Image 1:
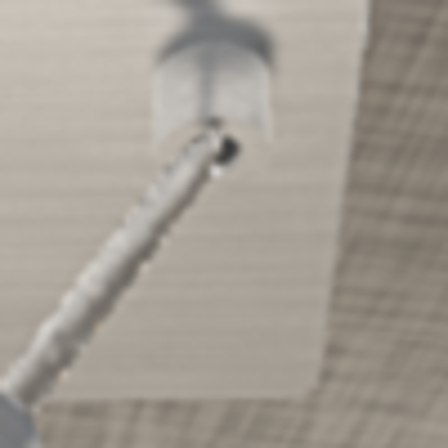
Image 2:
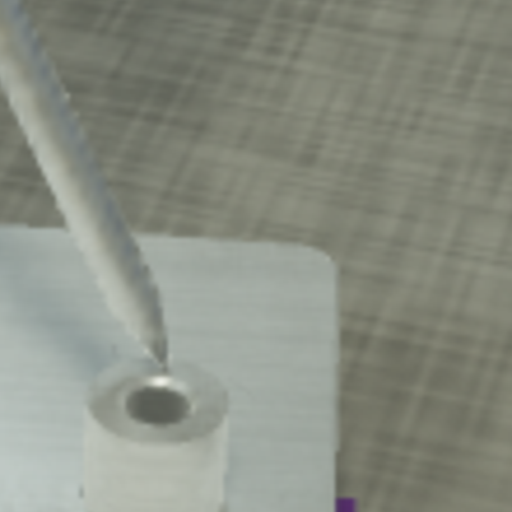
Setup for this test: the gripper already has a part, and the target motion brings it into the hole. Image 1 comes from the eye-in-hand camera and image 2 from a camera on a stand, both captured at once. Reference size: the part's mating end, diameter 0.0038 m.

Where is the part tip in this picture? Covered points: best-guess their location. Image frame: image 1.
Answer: [219, 131]
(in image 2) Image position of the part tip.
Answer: [166, 368]
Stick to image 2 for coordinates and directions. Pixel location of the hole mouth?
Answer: [157, 400]
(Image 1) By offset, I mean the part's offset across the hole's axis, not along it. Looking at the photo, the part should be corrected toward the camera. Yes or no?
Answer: No
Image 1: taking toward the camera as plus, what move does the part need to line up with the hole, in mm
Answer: -3 mm
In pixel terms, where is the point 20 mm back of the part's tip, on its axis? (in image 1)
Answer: [115, 269]
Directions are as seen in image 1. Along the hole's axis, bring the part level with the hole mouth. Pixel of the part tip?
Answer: [219, 129]
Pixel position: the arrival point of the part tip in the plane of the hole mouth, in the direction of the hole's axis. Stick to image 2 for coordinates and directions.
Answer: [166, 371]
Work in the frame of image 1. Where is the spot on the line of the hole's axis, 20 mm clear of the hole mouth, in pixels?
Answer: [218, 340]
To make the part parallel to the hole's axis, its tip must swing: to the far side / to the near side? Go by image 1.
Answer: near side
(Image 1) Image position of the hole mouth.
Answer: [213, 155]
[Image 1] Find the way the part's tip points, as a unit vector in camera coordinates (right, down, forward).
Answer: [0.52, -0.67, 0.52]
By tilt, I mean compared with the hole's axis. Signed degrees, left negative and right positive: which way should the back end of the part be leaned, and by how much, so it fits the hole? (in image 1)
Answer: +26°
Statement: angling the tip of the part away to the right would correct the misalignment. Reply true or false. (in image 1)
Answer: false
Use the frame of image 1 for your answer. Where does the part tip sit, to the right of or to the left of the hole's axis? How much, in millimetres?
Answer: 1 mm right
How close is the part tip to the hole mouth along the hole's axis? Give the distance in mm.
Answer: 0 mm
